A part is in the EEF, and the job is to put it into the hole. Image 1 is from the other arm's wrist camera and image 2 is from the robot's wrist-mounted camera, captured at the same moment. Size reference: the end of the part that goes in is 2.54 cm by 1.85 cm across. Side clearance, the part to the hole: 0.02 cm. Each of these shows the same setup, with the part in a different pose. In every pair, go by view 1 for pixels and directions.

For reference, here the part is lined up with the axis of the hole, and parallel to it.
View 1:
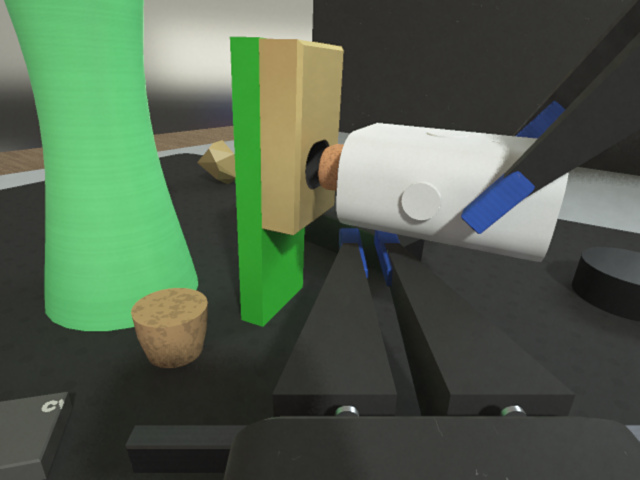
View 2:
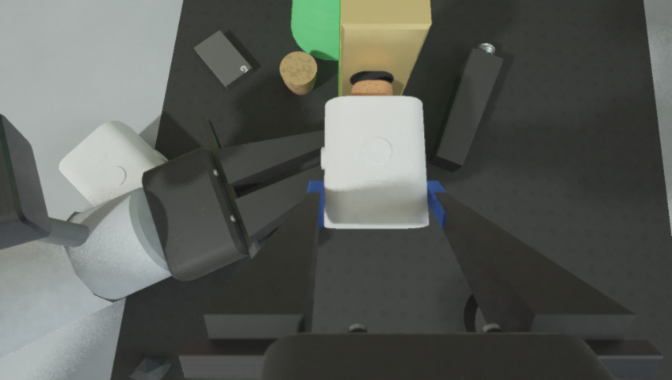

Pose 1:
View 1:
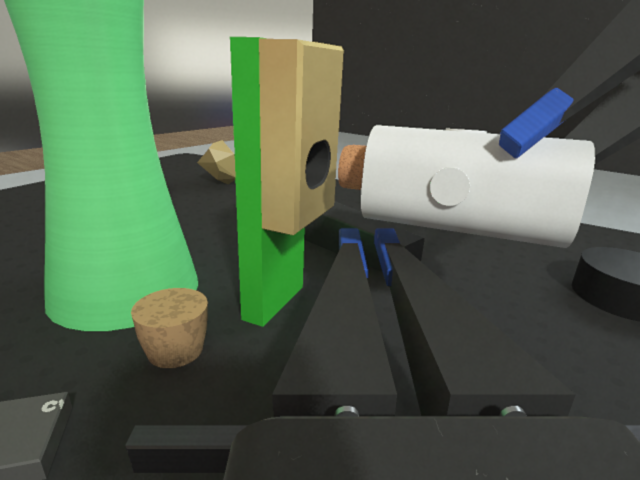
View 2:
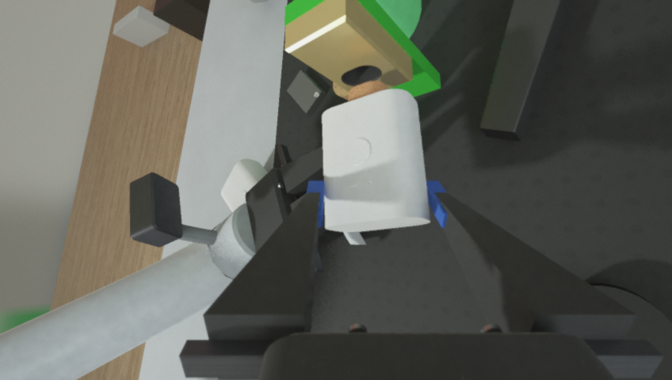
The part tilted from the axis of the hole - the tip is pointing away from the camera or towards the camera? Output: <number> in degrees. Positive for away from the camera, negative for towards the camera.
-3
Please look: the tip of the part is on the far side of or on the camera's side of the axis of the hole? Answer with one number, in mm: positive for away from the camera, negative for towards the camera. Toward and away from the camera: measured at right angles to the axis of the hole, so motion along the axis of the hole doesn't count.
4
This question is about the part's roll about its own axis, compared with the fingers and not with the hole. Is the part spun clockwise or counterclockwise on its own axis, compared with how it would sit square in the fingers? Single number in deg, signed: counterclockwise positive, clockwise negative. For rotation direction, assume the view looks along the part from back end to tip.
31
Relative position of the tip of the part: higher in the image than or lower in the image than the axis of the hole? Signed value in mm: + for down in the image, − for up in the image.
-1
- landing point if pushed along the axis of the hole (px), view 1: (322, 162)

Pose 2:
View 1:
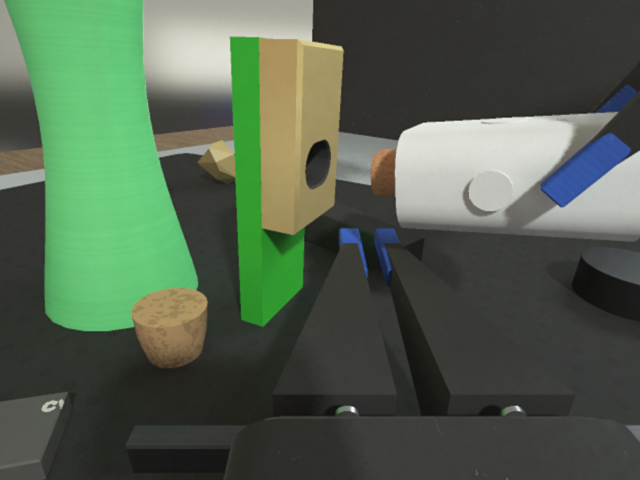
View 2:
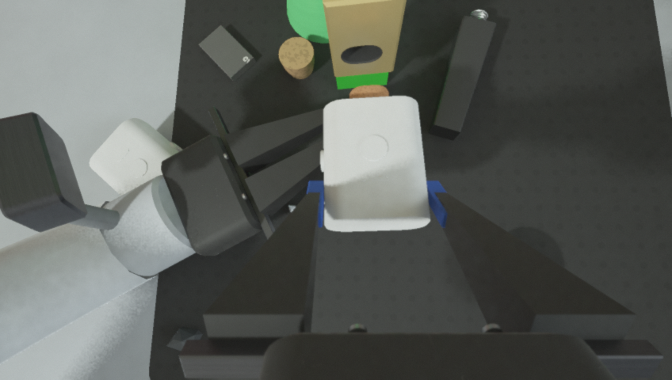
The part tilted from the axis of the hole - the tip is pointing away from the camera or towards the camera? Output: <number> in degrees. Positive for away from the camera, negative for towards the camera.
4
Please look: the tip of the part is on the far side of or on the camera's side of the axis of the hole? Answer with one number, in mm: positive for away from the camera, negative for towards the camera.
3
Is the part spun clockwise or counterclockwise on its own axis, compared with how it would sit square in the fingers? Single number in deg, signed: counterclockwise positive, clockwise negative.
4
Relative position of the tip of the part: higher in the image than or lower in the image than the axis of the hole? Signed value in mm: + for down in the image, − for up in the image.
0
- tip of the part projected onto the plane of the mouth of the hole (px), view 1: (321, 164)

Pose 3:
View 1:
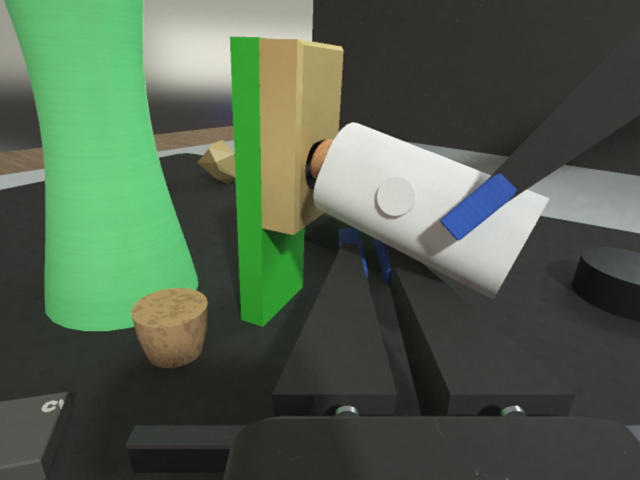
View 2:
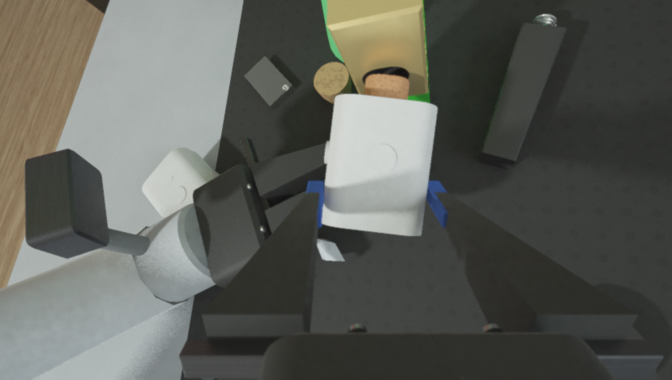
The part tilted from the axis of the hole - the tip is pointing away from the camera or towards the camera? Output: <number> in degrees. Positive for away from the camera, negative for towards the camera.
7
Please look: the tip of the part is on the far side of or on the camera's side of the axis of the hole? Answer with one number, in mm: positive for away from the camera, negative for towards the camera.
1
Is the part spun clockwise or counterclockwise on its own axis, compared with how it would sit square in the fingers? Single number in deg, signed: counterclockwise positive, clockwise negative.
1
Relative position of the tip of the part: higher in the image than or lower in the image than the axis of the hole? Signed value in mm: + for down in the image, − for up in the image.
-2
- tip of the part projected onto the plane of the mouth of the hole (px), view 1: (320, 159)
